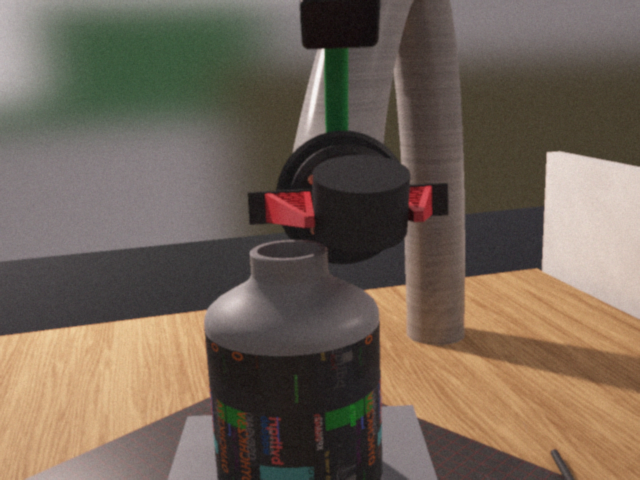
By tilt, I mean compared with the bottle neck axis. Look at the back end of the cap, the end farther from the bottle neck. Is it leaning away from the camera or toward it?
Toward it
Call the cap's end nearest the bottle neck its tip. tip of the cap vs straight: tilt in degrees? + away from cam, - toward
+14°
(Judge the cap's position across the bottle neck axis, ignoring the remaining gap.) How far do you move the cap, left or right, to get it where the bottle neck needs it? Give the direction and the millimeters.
29.5 mm left
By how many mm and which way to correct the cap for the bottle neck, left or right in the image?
29.5 mm left
